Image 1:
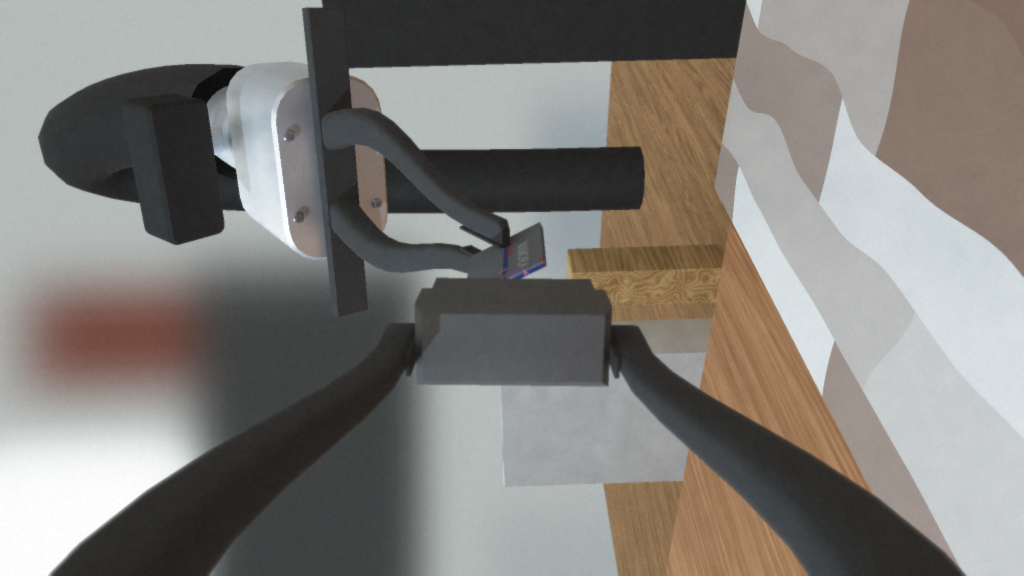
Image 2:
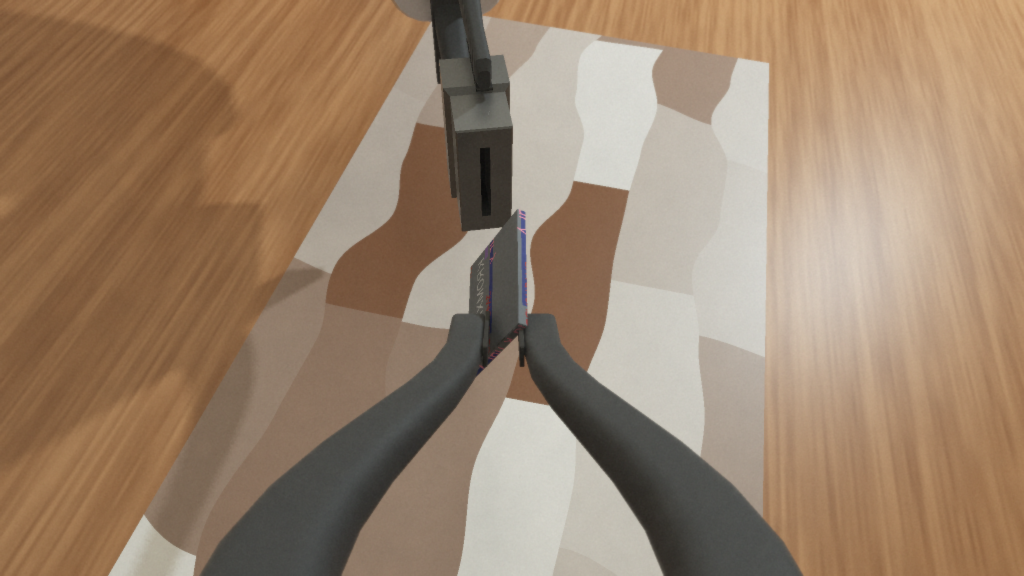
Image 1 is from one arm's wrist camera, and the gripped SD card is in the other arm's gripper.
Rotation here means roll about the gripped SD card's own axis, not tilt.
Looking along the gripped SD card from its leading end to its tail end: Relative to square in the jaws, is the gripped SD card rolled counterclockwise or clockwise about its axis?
Counterclockwise
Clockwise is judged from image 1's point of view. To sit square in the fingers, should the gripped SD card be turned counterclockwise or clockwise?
Clockwise
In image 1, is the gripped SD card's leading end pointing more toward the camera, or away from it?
Toward
